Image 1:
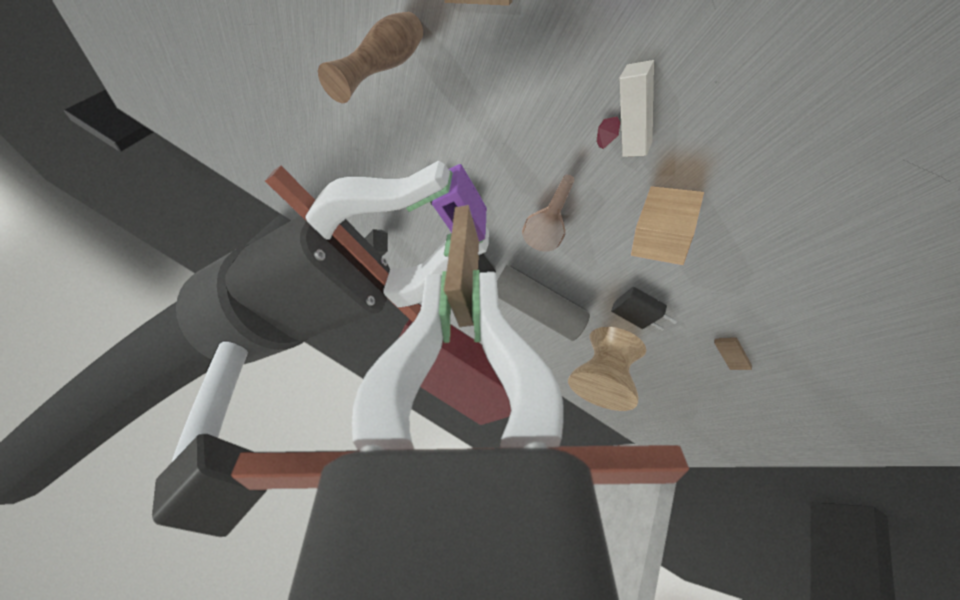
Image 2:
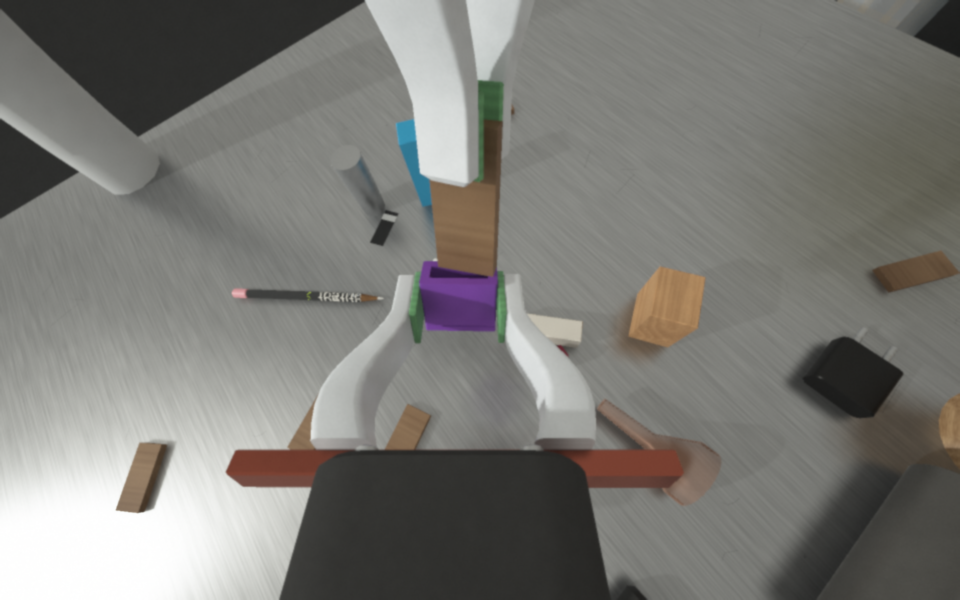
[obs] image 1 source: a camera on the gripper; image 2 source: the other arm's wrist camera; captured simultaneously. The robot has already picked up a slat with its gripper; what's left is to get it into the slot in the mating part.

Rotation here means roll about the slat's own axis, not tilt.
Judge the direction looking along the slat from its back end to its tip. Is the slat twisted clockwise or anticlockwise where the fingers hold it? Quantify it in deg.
Anticlockwise, 12°
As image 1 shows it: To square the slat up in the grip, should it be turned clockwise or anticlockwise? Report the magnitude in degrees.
Clockwise, 12°
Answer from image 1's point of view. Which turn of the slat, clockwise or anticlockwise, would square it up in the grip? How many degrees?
Clockwise, 12°
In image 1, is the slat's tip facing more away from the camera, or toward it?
Away
